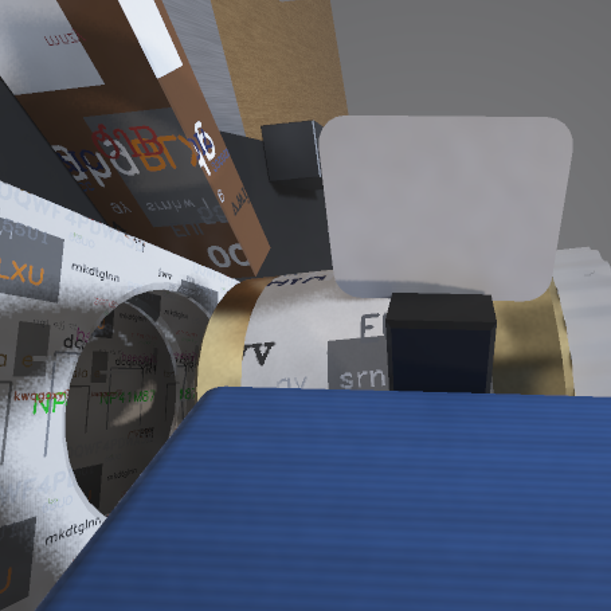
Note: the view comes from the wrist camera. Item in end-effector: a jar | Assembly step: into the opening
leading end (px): (260, 385)
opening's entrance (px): (177, 400)
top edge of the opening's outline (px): (182, 291)
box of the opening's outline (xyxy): [71, 289, 237, 525]
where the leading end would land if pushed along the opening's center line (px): (171, 390)
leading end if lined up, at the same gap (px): (264, 395)
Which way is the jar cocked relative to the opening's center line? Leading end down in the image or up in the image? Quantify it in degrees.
2° down
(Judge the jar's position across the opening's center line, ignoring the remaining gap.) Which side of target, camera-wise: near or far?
Near.
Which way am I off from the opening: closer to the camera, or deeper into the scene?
Closer to the camera.
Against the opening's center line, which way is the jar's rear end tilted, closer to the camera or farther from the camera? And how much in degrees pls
1° closer
